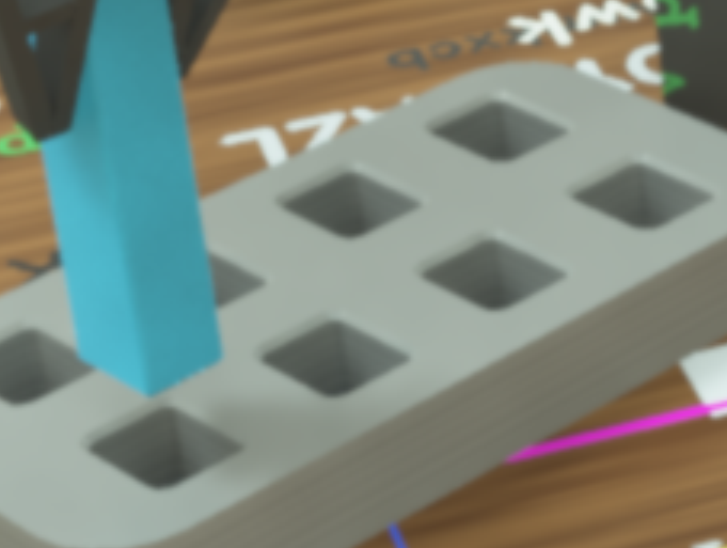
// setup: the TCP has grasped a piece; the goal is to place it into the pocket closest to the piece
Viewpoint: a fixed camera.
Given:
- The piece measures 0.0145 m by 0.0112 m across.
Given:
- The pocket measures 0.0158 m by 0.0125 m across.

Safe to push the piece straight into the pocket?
Yes. It's lined up and straight, so slide it straight in.

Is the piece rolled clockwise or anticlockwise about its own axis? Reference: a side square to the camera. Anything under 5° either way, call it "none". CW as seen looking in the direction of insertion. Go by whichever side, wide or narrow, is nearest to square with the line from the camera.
anticlockwise
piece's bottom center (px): (152, 361)
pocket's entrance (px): (164, 441)
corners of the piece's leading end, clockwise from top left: (84, 360), (153, 325), (219, 362), (151, 398)
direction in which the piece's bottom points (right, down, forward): [0.06, 0.90, 0.43]
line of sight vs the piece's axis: 60°
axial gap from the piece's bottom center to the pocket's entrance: 11 mm
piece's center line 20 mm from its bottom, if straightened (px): (127, 211)
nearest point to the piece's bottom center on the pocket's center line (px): (151, 360)
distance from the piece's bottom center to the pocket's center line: 0 mm
